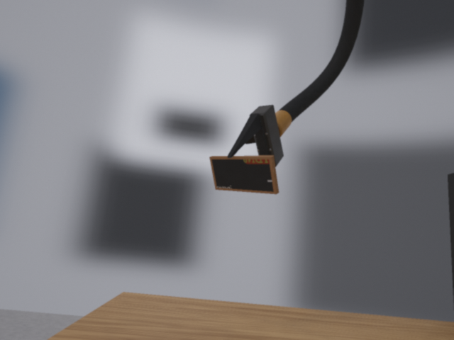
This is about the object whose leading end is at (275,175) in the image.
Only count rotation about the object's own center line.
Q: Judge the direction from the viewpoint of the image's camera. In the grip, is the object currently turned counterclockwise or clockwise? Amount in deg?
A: clockwise, 11°
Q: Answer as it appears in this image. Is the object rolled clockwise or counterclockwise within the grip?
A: clockwise
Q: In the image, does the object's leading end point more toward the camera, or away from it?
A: toward
